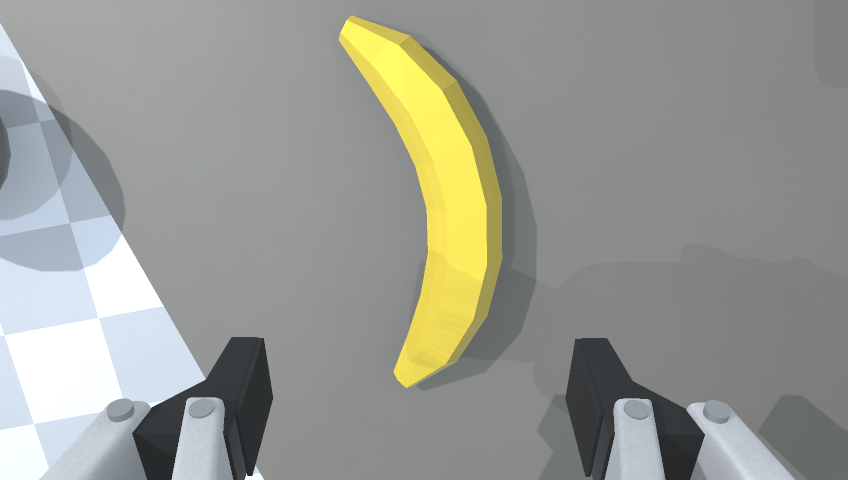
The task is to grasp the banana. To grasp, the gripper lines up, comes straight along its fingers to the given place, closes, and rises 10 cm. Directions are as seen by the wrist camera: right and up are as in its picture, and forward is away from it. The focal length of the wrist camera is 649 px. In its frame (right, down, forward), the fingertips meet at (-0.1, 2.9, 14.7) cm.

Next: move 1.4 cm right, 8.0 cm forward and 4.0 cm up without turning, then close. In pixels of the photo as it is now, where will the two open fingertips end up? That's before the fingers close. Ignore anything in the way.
(364, 209) and (558, 209)

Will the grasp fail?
No.

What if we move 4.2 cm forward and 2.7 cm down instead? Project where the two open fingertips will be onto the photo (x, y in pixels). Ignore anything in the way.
(303, 432) and (537, 432)
